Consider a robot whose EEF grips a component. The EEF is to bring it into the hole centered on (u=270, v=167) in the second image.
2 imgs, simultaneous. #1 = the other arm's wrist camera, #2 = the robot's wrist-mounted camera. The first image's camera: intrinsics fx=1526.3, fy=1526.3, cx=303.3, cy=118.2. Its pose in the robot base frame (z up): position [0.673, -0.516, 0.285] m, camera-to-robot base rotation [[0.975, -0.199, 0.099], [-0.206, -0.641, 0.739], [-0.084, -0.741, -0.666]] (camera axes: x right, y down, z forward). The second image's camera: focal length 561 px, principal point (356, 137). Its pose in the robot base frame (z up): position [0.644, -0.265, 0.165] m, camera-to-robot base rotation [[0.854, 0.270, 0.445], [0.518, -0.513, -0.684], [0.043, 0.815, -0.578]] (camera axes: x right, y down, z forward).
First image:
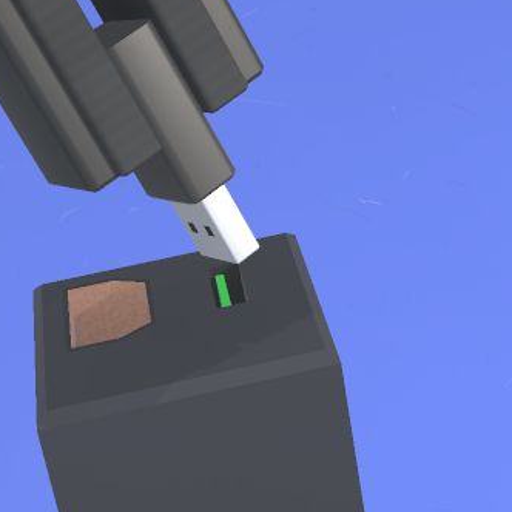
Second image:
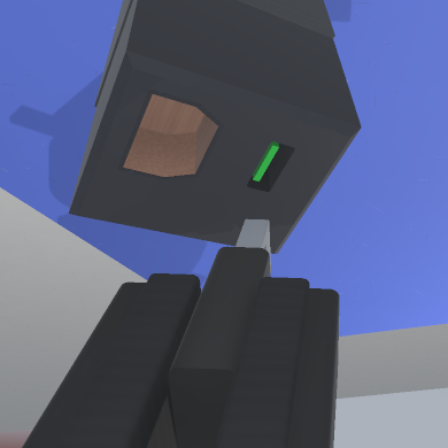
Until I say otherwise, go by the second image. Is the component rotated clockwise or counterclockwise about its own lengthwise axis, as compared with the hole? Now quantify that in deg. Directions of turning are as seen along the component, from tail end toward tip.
26° counterclockwise

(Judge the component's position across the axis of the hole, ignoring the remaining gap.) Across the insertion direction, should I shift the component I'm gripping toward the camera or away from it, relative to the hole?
I should shift it toward the camera.

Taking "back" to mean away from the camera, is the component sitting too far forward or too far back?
too far back

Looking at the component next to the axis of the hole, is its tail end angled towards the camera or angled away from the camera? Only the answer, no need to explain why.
Towards

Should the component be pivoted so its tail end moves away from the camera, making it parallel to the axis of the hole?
Yes

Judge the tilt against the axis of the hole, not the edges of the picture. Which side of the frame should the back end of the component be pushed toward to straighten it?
Right

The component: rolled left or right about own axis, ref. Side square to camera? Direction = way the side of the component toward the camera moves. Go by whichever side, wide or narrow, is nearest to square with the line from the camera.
Left
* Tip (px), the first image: (230, 251)
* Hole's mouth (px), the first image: (227, 284)
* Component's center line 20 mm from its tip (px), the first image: (165, 140)
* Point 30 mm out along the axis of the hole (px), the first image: (195, 114)
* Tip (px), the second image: (258, 245)
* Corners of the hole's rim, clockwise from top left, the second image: (271, 141), (296, 148), (269, 192), (245, 186)
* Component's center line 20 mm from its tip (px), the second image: (236, 320)
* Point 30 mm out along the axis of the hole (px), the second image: (285, 298)
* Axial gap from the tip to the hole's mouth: 11.3 mm
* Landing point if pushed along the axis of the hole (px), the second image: (255, 202)
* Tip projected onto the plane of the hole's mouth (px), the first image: (242, 315)
